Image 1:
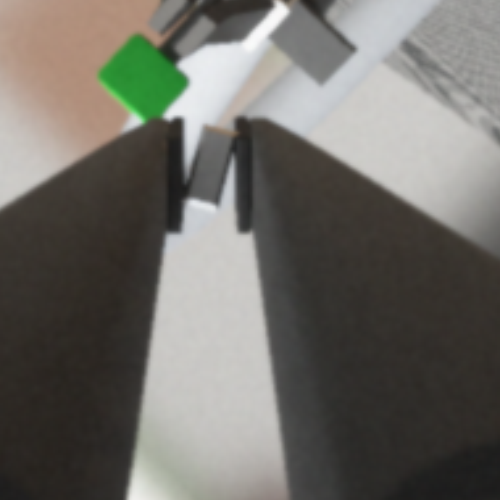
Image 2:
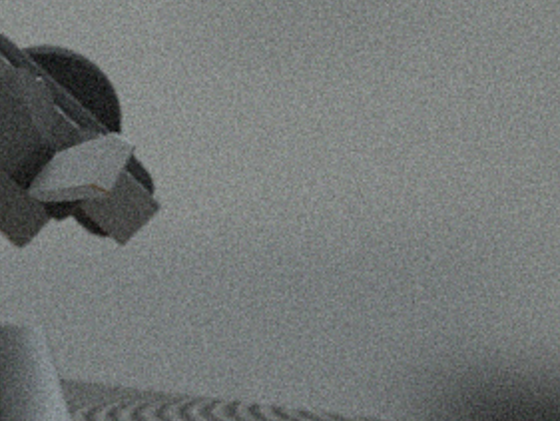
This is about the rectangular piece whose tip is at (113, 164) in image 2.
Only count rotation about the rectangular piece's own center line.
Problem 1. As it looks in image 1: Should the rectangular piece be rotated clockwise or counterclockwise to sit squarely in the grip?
Counterclockwise
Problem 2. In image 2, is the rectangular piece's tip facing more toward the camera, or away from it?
Toward
